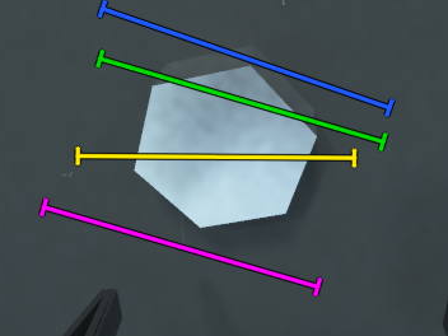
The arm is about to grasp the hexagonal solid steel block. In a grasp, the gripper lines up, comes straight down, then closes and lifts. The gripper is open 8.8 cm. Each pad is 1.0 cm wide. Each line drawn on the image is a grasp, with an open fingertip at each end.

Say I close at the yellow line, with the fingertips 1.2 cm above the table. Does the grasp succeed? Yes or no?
Yes
